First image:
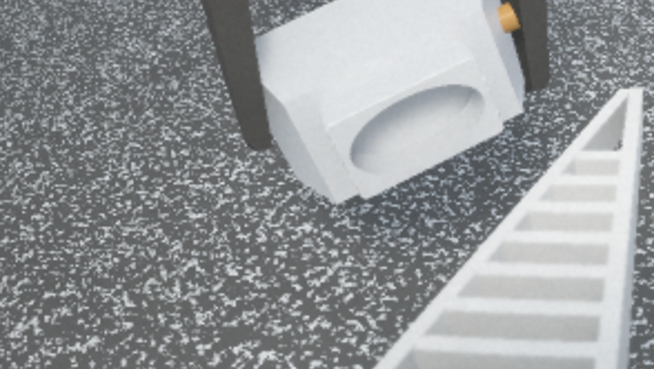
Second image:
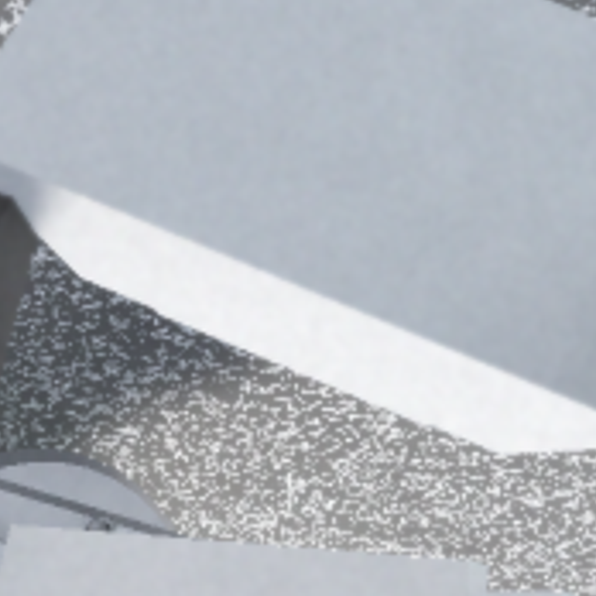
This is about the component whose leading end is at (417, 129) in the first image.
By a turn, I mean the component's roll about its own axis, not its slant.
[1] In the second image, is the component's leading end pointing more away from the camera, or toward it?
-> Away
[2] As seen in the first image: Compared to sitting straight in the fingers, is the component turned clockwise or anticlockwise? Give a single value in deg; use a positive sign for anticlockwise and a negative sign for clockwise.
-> 20
